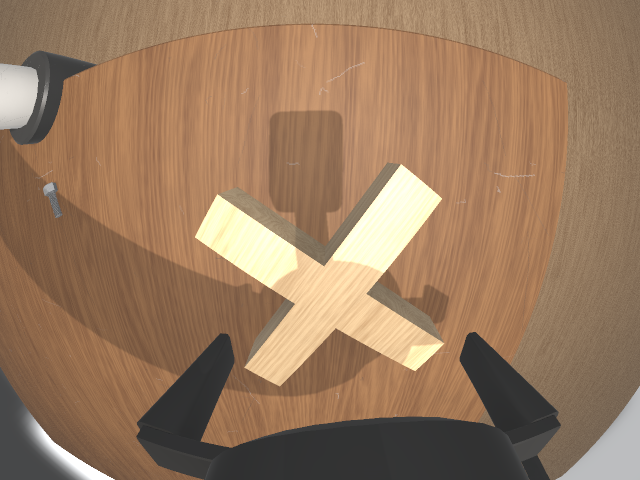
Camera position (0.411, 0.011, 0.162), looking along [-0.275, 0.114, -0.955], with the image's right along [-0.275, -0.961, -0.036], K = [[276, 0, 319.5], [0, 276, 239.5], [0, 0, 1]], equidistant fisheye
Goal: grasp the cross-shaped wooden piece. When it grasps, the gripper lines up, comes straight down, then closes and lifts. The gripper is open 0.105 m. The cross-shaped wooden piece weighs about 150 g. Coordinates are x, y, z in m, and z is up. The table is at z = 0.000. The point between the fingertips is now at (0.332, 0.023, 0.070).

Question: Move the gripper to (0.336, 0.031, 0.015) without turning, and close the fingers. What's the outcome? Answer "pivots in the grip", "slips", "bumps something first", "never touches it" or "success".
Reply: success

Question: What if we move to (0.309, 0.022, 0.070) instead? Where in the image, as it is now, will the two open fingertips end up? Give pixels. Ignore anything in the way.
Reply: (252, 382) and (463, 377)

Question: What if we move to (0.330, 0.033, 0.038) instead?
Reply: (234, 316) and (424, 318)

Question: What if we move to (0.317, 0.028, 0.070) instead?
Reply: (235, 372) and (452, 371)

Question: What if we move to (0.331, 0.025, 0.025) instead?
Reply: (252, 302) and (430, 303)
